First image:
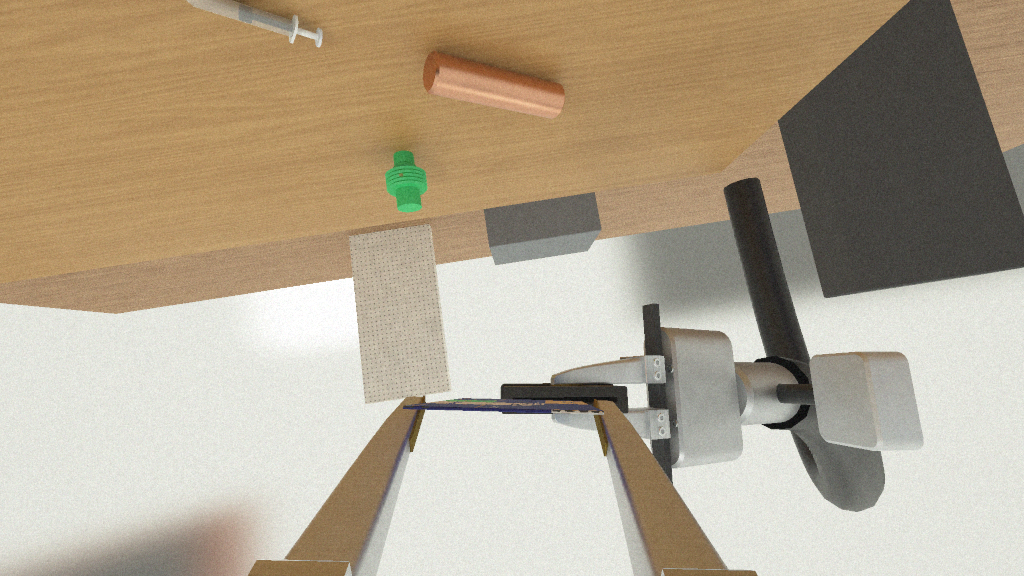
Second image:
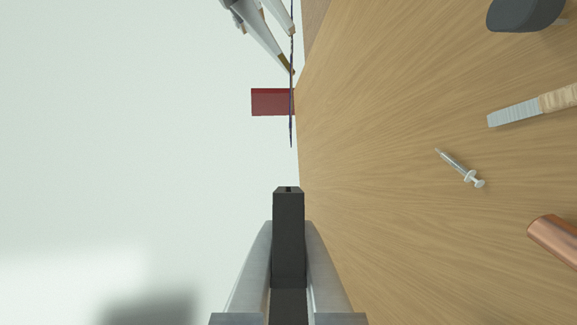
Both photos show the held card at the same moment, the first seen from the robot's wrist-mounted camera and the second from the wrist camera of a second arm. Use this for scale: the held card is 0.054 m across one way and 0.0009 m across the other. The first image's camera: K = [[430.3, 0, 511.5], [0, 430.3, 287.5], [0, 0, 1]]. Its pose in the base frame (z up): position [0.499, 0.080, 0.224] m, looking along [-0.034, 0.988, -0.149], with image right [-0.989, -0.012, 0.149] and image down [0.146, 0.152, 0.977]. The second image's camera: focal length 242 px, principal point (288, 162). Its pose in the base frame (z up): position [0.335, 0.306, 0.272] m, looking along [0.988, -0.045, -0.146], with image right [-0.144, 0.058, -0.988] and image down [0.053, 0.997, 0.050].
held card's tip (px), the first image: (521, 400)
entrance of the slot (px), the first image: (564, 400)
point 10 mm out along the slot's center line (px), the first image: (567, 400)
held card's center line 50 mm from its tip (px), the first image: (512, 404)
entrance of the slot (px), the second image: (288, 188)
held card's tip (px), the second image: (290, 139)
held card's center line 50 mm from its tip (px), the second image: (291, 70)
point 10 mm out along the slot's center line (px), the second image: (288, 171)
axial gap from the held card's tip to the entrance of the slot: 31.5 mm
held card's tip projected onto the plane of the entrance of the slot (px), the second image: (290, 186)
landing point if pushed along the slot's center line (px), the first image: (519, 397)

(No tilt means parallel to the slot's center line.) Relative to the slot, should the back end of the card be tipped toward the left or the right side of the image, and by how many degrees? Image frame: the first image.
Toward the right side, 5 degrees

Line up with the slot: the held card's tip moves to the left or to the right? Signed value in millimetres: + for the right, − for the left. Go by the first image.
+23.9

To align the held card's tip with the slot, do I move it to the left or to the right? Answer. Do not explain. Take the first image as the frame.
right

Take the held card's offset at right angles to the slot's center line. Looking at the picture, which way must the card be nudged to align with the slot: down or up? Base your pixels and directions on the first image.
Down

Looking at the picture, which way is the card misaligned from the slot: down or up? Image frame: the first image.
Up

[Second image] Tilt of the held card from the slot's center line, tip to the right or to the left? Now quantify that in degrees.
left, 1 degree
